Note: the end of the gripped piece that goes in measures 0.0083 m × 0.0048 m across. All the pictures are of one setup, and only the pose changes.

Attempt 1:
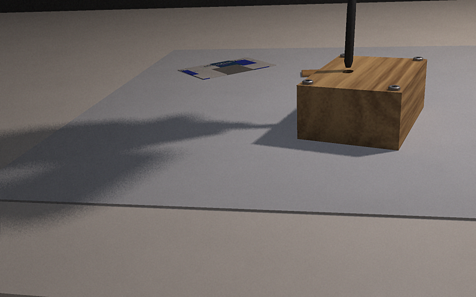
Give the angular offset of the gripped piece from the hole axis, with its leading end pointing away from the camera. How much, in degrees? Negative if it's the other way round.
-6
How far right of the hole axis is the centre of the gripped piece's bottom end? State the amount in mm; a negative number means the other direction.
0.1

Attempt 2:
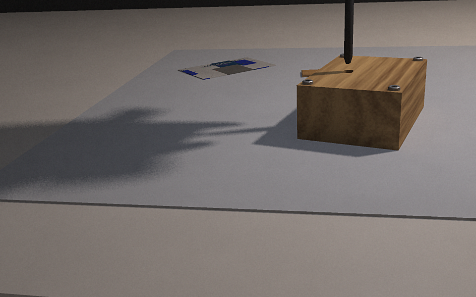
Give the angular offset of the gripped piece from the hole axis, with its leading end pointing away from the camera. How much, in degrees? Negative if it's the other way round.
0
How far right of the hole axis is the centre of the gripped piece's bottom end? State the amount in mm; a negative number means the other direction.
0.0

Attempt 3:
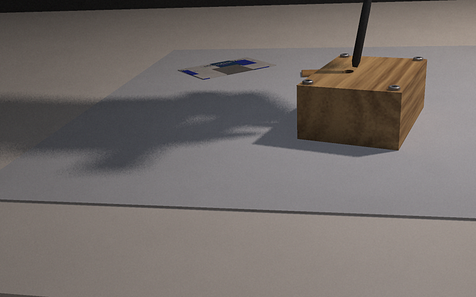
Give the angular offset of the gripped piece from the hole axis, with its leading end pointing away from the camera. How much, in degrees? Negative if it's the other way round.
-14
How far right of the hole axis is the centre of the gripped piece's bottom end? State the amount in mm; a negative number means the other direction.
4.5

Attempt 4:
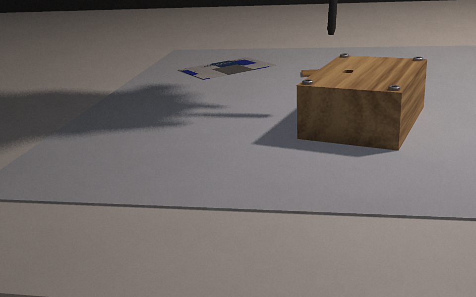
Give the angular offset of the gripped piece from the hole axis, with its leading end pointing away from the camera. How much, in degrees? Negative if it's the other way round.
-12
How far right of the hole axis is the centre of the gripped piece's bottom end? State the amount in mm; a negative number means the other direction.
-12.1

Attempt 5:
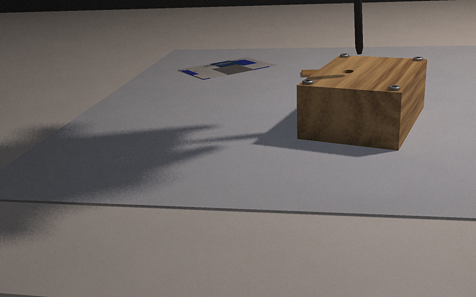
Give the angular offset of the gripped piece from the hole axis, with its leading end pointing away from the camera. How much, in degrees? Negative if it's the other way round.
1
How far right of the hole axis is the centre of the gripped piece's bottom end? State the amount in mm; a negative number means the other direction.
7.2

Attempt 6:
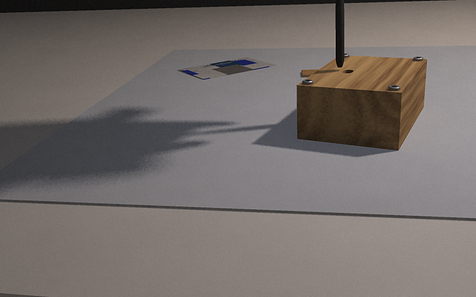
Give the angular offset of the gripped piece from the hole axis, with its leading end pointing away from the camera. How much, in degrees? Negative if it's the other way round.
2
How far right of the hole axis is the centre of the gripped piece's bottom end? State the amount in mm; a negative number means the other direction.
-5.3

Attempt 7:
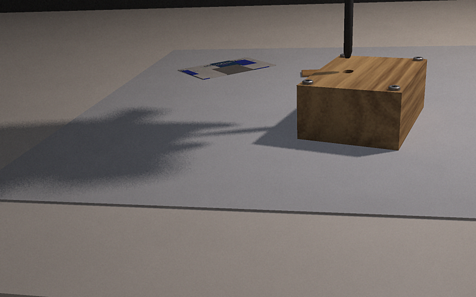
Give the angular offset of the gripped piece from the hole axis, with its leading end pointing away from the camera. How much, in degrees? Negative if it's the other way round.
0
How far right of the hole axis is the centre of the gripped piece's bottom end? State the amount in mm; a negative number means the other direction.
-0.3

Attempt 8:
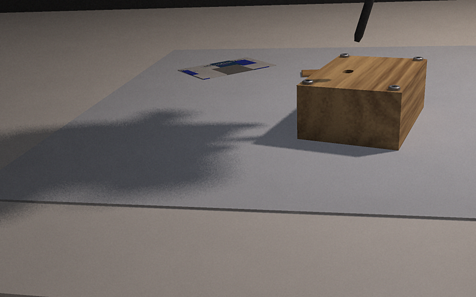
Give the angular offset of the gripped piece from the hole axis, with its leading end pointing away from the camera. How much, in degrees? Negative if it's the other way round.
-12
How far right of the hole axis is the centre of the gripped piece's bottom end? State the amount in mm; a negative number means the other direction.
5.1
